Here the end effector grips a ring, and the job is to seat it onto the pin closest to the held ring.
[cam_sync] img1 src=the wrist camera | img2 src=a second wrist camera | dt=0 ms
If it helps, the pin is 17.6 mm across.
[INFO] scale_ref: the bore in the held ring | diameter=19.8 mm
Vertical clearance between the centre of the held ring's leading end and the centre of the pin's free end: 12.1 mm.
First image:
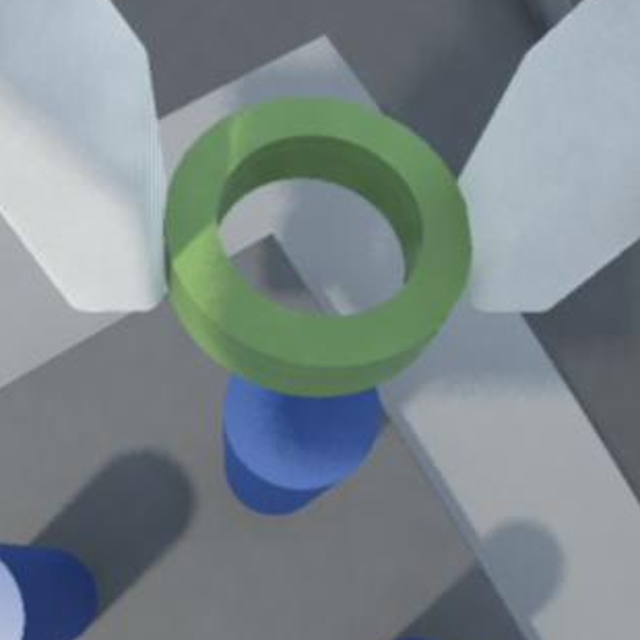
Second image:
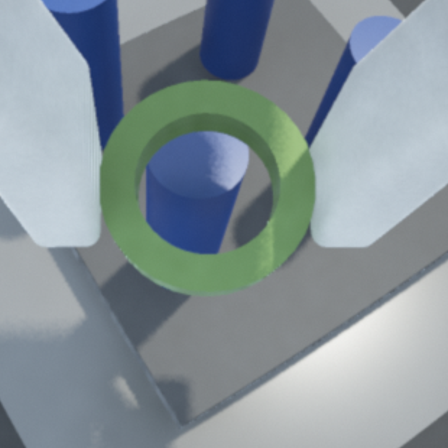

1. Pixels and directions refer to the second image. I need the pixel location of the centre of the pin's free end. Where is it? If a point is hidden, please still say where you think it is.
(197, 151)
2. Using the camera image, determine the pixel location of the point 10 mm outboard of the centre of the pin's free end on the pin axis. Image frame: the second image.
(202, 122)
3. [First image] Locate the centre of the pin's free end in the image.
(302, 410)
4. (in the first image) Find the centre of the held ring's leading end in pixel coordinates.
(309, 260)
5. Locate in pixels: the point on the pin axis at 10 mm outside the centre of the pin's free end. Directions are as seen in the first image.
(309, 394)
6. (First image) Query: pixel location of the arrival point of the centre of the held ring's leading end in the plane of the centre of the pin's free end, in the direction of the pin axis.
(300, 293)
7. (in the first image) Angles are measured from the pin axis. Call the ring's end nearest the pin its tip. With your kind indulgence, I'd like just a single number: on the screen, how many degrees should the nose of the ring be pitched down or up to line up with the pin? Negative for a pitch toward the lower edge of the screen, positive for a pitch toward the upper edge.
+10.0°
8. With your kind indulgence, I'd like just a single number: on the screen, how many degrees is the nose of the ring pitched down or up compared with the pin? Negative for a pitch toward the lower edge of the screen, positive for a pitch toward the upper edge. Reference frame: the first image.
-10.0°
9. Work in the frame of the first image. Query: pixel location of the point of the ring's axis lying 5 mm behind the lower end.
(316, 236)
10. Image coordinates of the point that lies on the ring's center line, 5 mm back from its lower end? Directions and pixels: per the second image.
(207, 187)
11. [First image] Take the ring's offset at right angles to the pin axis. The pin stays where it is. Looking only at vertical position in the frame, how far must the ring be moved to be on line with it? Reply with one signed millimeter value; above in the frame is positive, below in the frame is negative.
-13.4 mm
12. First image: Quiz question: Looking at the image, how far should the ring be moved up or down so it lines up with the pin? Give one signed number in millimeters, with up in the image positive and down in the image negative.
-13.4 mm
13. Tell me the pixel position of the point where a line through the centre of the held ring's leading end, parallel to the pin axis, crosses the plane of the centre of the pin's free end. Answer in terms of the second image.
(199, 224)
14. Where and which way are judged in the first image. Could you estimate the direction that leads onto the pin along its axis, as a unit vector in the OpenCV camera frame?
[0.00, 0.24, 0.97]
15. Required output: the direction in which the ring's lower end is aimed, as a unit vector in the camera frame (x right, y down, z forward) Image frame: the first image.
[-0.06, 0.40, 0.91]
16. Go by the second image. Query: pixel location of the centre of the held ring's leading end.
(206, 195)
